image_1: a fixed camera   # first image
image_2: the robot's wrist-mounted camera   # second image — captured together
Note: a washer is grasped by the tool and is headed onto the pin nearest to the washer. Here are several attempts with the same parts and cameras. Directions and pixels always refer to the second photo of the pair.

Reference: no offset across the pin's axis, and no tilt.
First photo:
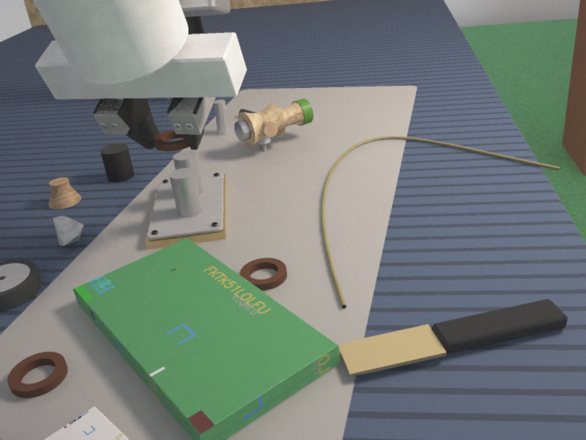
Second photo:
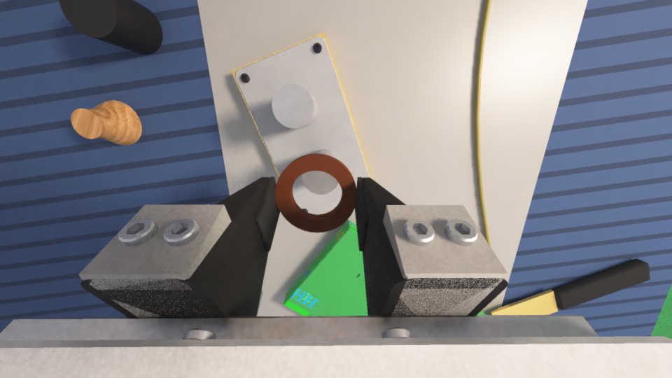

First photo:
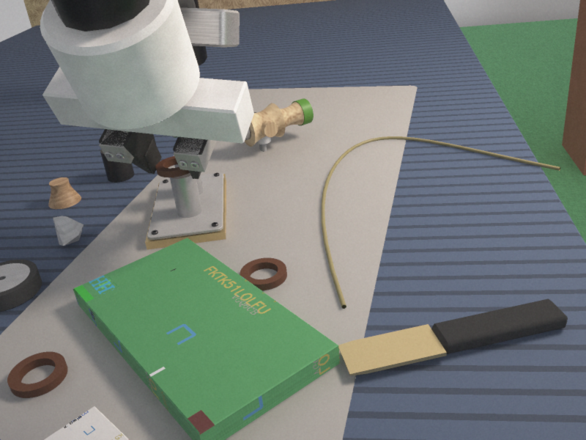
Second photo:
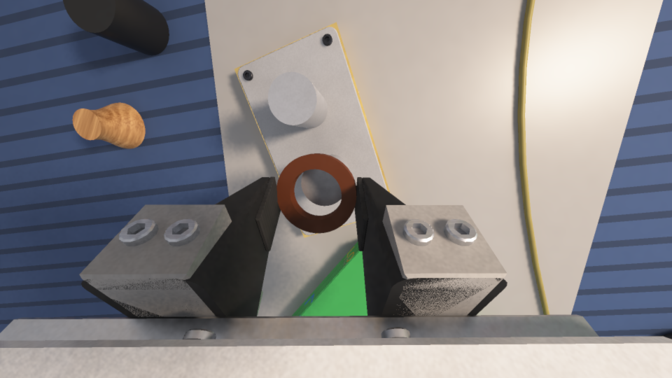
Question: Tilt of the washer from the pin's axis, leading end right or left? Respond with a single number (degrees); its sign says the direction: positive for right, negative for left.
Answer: 2
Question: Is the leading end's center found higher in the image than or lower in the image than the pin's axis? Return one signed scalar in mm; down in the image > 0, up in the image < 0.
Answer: 2.3
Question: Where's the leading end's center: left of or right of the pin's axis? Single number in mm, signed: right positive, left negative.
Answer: -1.6
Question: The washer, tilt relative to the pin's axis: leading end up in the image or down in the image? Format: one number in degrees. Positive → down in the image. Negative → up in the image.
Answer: 1
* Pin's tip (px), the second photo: (323, 183)
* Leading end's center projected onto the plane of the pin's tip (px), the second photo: (320, 189)
